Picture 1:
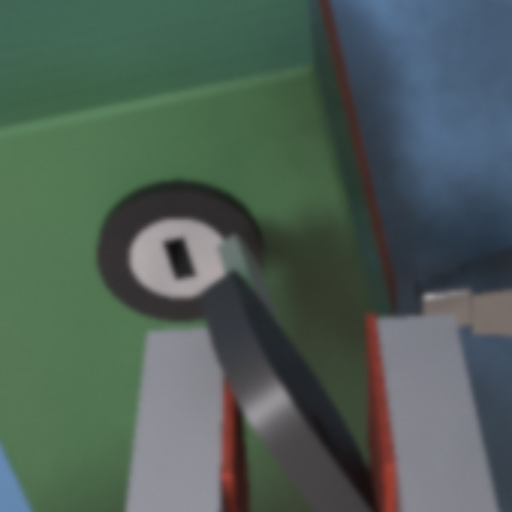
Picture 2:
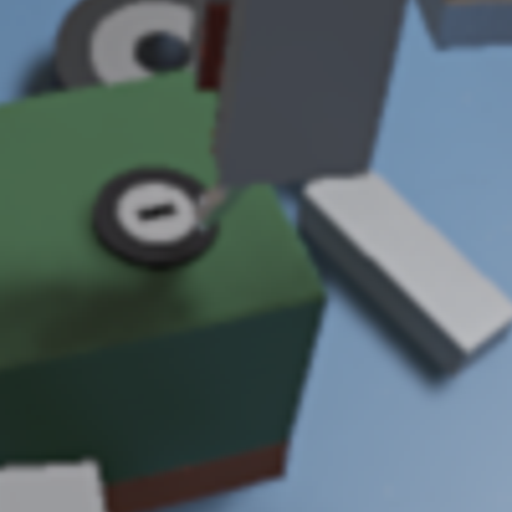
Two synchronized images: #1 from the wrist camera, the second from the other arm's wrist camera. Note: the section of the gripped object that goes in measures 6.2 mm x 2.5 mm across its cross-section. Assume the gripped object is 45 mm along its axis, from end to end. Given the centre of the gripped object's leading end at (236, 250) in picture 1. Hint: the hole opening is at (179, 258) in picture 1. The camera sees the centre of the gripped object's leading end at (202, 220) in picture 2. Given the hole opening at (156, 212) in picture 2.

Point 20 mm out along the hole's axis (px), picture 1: (168, 381)
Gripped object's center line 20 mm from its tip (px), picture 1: (265, 329)
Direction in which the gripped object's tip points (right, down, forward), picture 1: [-0.20, -0.16, 0.97]
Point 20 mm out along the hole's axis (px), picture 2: (167, 124)
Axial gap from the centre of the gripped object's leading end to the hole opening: 5.9 mm
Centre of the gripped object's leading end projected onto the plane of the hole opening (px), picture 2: (198, 245)
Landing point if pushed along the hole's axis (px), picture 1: (237, 218)

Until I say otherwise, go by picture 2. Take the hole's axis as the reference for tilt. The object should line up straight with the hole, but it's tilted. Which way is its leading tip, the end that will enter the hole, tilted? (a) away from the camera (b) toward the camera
a

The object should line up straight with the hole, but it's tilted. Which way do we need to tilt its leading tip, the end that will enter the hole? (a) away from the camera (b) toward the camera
b

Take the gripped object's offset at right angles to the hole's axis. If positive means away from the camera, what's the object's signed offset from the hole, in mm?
-5.8 mm

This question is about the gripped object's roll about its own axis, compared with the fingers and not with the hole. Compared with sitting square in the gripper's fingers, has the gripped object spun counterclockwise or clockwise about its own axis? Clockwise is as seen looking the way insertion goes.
Counterclockwise

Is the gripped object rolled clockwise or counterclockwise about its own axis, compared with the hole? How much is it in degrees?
18.3° counterclockwise

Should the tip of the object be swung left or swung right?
It should be swung right.

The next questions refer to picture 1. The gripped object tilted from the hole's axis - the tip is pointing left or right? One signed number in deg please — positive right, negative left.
-8.2

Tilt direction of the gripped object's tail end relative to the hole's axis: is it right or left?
Right
